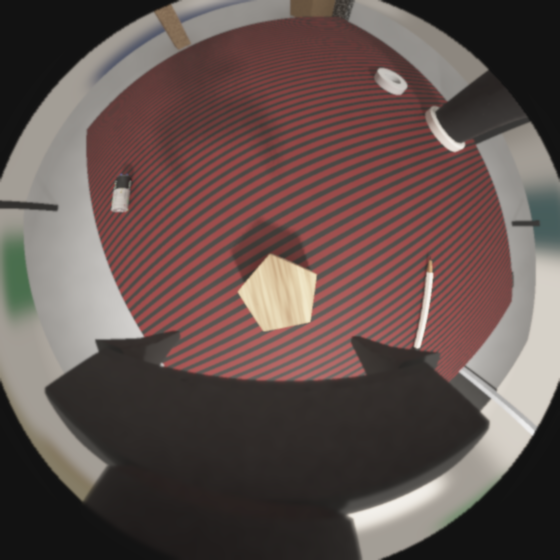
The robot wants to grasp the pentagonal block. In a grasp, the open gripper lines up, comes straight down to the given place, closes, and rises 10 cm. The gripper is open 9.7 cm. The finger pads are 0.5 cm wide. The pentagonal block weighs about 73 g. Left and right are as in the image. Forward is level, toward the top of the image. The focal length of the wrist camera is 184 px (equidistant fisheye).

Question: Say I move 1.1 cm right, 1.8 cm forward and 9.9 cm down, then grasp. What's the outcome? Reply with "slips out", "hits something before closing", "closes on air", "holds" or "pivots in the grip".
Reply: holds

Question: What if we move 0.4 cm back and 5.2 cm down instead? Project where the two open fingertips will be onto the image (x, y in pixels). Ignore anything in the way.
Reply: (211, 313) and (328, 315)

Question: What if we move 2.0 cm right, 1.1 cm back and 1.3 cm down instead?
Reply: (220, 344) and (370, 343)

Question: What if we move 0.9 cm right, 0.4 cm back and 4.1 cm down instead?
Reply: (217, 318) and (343, 319)

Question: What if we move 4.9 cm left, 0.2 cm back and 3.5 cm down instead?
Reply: (153, 313) and (266, 321)
